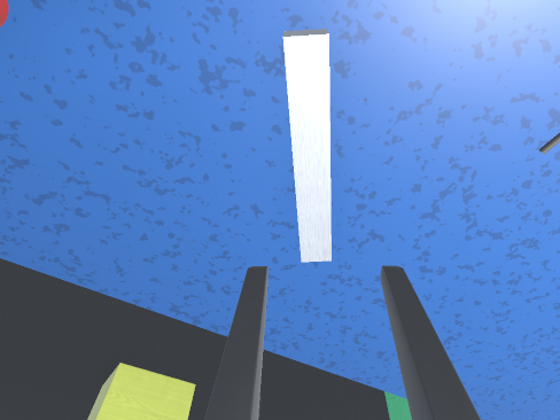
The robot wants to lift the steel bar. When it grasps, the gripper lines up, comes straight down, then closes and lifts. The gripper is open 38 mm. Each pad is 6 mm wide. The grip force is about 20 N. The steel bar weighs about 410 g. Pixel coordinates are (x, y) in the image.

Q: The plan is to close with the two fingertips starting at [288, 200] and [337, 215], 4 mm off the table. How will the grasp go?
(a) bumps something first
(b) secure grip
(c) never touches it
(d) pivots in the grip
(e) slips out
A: d
